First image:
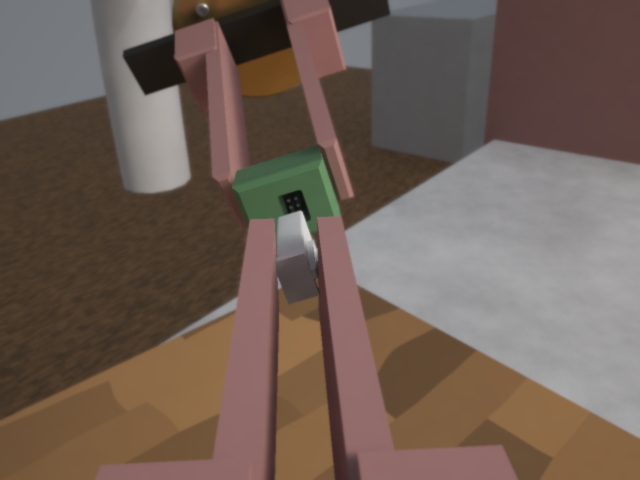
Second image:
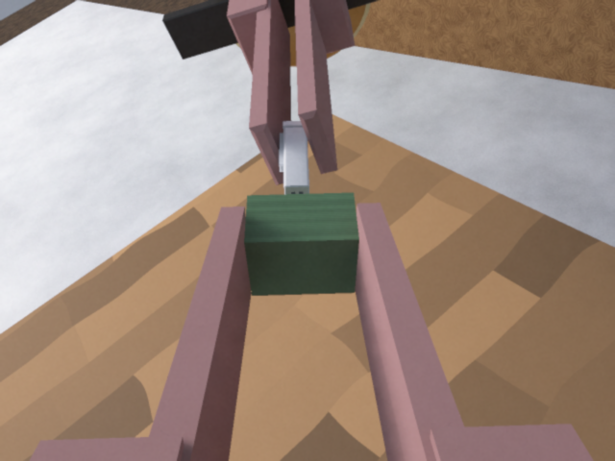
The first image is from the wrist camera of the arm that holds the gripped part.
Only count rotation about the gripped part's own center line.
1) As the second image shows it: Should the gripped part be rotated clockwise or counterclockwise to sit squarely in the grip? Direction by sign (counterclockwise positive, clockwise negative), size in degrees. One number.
+16
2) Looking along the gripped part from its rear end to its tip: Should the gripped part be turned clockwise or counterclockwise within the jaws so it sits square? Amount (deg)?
Clockwise, 16 degrees
